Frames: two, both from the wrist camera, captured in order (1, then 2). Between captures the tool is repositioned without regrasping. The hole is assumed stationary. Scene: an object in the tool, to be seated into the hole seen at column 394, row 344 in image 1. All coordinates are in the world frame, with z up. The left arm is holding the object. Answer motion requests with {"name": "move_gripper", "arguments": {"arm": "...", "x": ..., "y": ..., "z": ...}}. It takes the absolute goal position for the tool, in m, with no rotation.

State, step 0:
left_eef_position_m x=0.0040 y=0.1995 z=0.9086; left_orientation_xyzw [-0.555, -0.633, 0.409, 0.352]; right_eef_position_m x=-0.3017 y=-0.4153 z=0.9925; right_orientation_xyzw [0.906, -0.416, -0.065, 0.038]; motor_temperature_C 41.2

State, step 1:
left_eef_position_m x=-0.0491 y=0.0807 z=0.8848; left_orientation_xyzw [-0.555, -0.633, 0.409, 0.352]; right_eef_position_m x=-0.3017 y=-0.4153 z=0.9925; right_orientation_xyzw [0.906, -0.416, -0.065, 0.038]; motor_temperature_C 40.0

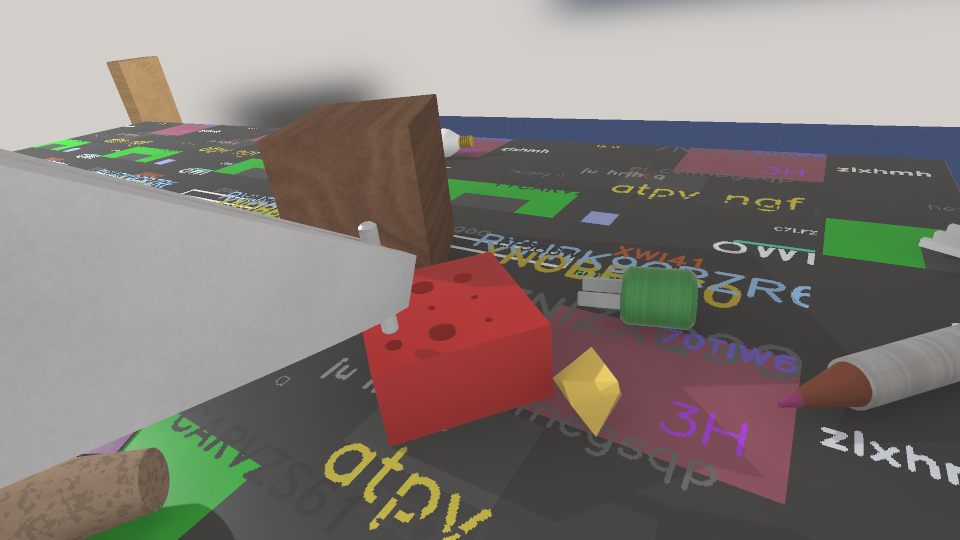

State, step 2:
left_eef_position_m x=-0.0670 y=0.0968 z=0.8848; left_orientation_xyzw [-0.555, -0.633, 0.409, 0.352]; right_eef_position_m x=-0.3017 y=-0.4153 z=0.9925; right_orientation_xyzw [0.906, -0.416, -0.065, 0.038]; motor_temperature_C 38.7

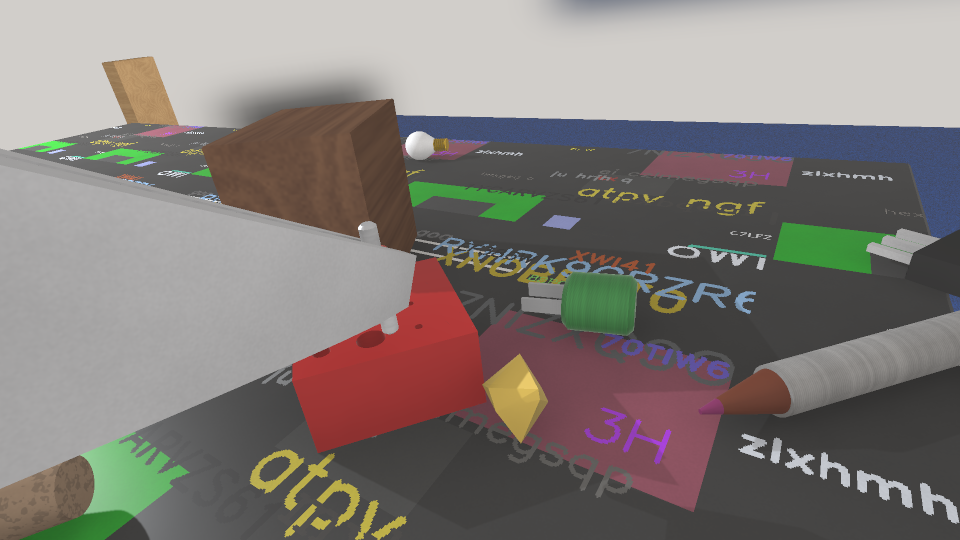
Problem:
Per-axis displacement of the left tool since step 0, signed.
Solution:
x=-0.0710 y=-0.1027 z=-0.0238
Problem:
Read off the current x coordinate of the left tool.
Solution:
-0.0670 m
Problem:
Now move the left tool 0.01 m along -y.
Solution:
{"name": "move_gripper", "arguments": {"arm": "left", "x": -0.0670, "y": 0.0868, "z": 0.8848}}
